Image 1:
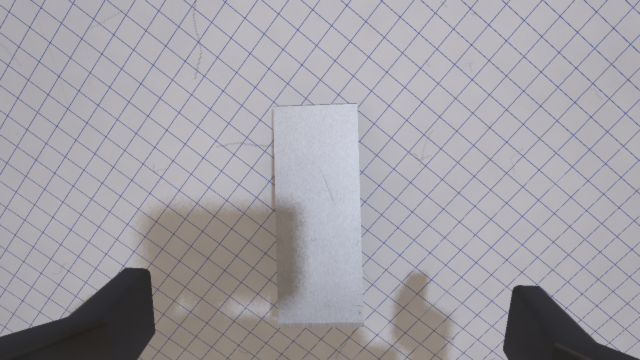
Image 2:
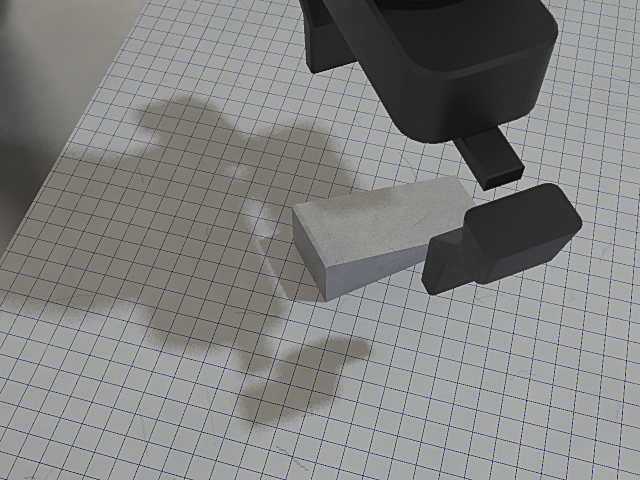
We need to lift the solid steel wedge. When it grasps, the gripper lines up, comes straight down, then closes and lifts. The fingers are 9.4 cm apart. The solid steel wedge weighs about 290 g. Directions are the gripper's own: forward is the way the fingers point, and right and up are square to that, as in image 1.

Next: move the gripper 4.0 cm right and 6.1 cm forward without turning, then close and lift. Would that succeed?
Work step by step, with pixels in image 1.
Open fingertips: (313, 224) and (553, 234)
Their height above the table: 0.2 cm
Way in: a finger hits the solid steel wedge at (305, 268).
Answer: No
